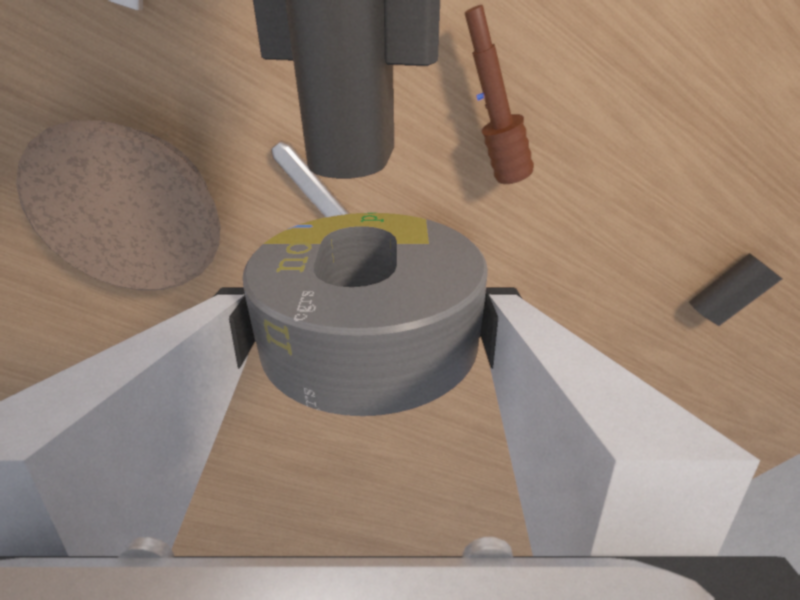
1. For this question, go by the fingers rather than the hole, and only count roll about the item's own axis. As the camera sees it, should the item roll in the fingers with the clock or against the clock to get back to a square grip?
with the clock
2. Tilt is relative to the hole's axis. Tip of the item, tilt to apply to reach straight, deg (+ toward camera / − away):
4°
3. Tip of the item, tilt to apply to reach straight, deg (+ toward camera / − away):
4°
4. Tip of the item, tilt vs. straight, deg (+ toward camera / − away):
-4°
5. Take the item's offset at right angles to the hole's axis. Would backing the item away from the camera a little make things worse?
Yes
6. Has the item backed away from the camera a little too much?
Yes
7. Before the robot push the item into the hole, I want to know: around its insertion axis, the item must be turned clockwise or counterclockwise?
Counterclockwise
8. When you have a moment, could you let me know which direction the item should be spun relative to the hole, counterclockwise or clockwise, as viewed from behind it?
Counterclockwise
